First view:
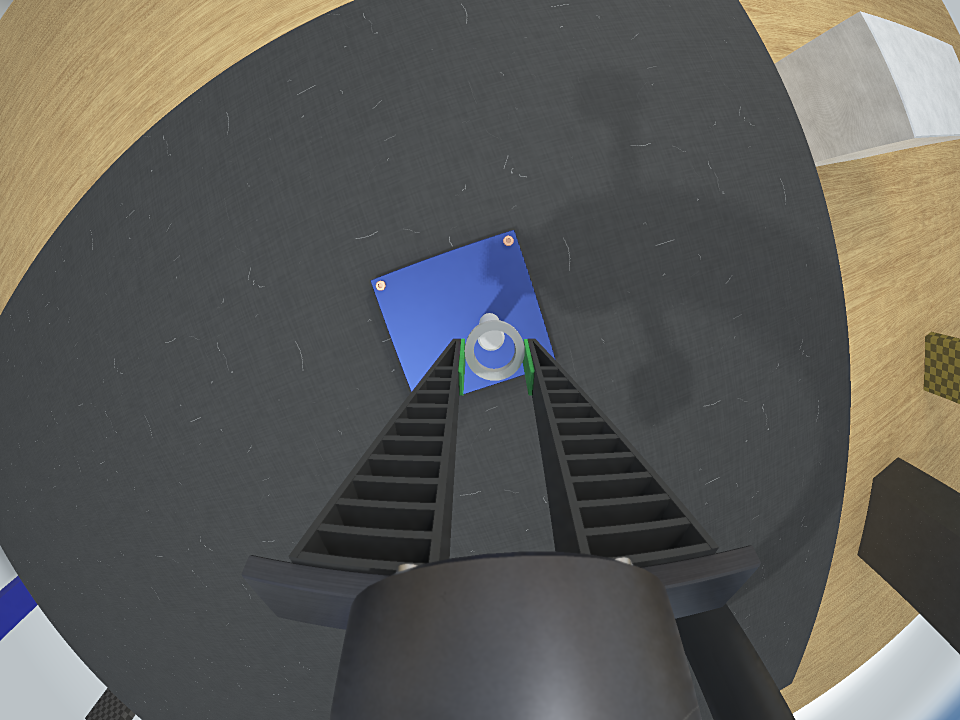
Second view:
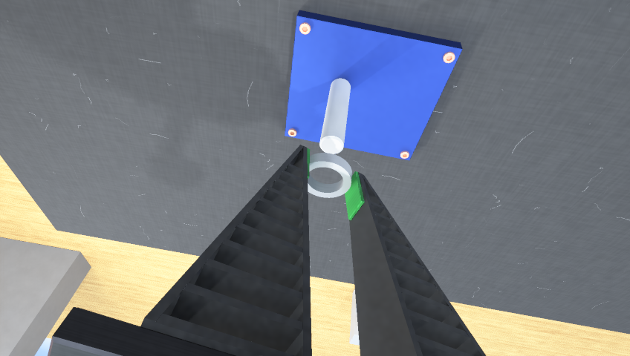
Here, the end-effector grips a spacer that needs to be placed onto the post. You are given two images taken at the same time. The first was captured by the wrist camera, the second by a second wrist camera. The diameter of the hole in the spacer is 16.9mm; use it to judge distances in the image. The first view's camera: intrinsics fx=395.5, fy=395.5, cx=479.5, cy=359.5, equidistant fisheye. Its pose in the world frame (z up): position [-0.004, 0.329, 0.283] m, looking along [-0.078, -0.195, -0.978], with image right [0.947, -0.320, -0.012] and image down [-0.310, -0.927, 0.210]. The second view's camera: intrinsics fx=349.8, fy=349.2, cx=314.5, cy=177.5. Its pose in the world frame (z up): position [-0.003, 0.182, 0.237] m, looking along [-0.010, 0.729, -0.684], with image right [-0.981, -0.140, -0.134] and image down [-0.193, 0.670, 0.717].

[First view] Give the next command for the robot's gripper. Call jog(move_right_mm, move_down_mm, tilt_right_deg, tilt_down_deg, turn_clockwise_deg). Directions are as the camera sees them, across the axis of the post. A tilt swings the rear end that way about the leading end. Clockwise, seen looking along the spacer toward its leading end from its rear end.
jog(-1.0, -1.4, -1, 0, 0)
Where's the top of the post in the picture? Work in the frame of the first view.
(491, 337)
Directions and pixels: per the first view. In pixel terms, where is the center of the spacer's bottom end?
(494, 348)
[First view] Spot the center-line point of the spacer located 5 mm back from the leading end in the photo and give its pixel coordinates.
(494, 351)
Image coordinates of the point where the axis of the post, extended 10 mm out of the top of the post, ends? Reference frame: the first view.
(491, 341)
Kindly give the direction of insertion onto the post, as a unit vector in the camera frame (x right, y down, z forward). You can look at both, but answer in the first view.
[0.01, -0.21, 0.98]
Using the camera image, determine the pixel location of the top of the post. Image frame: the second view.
(331, 146)
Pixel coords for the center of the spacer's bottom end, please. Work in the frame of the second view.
(326, 171)
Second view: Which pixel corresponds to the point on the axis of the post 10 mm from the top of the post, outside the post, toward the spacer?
(329, 159)
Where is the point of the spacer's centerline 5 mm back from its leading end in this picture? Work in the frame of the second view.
(325, 179)
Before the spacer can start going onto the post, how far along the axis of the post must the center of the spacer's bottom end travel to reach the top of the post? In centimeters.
2.01 cm
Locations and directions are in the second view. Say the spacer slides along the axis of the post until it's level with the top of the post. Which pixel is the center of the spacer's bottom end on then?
(330, 143)
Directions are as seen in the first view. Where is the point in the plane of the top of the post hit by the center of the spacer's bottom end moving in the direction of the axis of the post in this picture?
(493, 340)
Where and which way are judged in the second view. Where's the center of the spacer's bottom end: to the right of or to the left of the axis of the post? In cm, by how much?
left, 0.04 cm
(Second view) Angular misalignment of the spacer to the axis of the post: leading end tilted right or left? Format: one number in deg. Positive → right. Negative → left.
1
